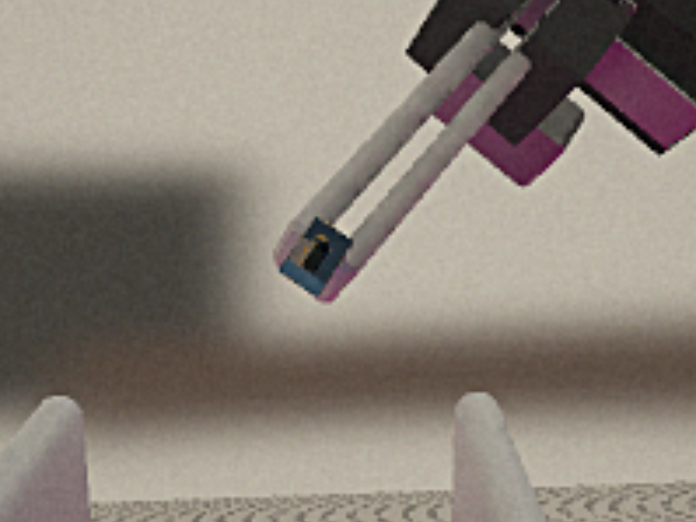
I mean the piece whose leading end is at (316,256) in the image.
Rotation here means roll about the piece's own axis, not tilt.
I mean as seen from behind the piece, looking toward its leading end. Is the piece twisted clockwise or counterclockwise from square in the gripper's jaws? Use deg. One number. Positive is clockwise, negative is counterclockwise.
7
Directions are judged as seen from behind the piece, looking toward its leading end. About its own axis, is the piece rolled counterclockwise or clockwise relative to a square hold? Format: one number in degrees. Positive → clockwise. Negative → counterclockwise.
7
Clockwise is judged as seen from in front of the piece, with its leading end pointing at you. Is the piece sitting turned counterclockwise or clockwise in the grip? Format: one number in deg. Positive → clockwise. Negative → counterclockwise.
-7
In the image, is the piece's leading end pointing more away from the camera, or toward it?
toward
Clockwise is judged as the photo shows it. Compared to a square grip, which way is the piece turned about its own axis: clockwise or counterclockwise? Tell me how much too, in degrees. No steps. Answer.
counterclockwise, 7°
